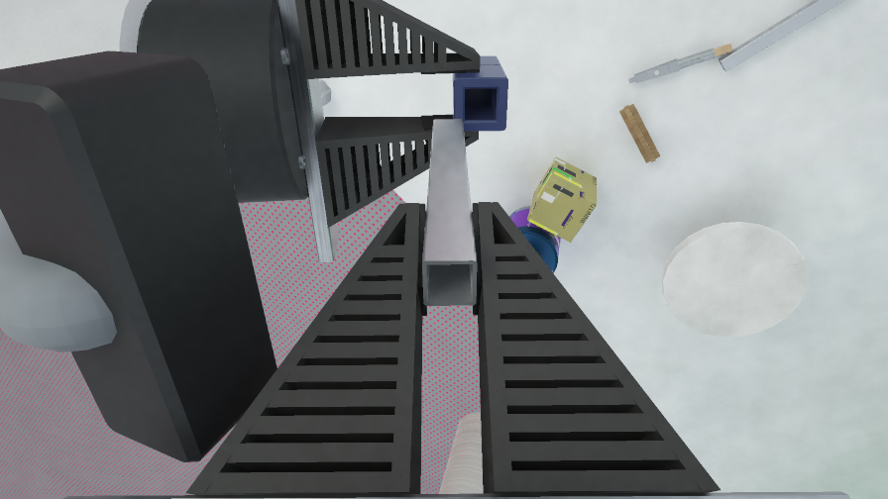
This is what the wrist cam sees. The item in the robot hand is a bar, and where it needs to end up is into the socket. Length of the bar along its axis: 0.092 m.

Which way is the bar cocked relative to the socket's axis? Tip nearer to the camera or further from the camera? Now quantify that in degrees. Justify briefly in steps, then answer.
If it were straight, the bar would be seen about 17° from end-on
It's seen about 17° from end-on
Its rear end leans 17 - 17 = 0°
Final answer: 0 degrees

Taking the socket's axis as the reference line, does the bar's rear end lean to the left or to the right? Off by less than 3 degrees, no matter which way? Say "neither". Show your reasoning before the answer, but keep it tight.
Tip at (448, 133)
50 mm back along its center line: (448, 193)
If it were straight, that would be at (448, 193)
The difference has a component of 0.0 px to the right
At about 3.9 px/mm, that's 0.0 / 3.9 = 0.0 mm
Its rear end leans asin(0.0 / 50) = 0° that way
Final answer: neither

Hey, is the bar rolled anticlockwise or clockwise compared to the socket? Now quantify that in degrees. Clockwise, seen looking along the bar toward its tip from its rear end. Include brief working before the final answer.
Across its tip, its midline runs from (433, 133) to (462, 133)
Matched to the socket, that would run from (433, 133) to (462, 133)
So it's rolled about 0°
Final answer: 0 degrees

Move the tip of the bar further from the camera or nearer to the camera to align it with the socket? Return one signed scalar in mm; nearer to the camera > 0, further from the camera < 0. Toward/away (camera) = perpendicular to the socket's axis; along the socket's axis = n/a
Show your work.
Tip at (448, 133), socket at (480, 105)
Gap along the axis ≈ 0.1 mm
Pushed straight in, it lands at (448, 133)
Its miss has a component of 24.0 px further from the camera
Scale that way ≈ 2.95 px/mm
Offset = 24.0 / 2.95 = 8.1 mm
Final answer: 8.1

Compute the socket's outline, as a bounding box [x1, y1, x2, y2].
[464, 88, 497, 121]

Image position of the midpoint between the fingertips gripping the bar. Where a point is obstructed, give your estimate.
(449, 221)

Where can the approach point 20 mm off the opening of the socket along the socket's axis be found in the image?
(484, 122)

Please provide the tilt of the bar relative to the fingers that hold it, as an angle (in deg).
31 degrees

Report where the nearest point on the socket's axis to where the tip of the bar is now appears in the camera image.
(480, 105)
